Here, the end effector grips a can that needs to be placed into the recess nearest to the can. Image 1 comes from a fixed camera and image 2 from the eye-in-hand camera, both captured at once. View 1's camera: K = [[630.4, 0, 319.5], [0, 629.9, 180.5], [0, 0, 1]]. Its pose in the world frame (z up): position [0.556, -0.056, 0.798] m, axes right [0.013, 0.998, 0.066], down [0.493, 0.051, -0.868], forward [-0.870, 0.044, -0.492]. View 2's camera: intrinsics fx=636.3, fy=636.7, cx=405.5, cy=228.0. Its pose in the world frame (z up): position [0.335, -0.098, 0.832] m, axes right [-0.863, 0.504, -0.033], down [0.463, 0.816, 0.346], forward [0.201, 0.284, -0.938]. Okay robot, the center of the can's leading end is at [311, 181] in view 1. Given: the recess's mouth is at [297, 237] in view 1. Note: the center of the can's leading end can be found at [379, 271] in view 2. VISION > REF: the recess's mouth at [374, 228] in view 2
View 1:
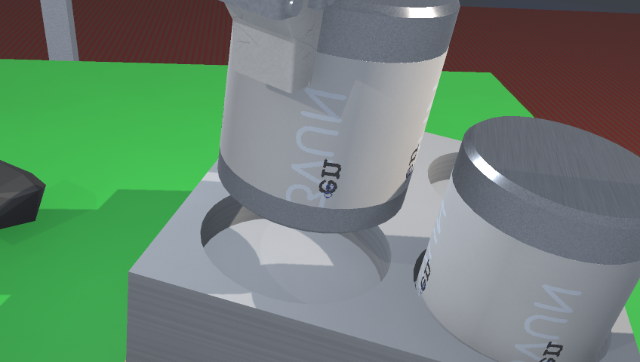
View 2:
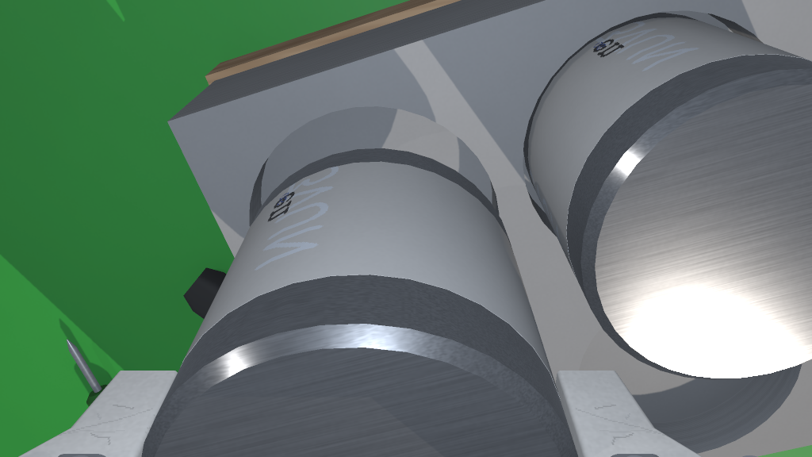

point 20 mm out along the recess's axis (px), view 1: [306, 189]
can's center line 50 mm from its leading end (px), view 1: [339, 35]
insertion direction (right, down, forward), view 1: [-0.17, 0.85, 0.51]
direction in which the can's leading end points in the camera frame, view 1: [-0.17, 0.85, 0.51]
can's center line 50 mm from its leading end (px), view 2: [367, 424]
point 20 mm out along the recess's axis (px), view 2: [370, 266]
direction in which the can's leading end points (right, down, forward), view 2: [0.00, -0.44, 0.90]
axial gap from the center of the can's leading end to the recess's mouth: 22.4 mm
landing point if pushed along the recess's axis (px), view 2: [382, 229]
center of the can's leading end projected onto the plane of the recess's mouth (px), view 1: [300, 235]
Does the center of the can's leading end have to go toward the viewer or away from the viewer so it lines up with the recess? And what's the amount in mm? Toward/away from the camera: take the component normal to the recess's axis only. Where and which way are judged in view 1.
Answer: toward, 1.9 mm
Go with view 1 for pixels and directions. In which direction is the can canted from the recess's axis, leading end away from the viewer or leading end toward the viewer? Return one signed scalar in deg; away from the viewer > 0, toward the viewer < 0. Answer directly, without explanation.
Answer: 0
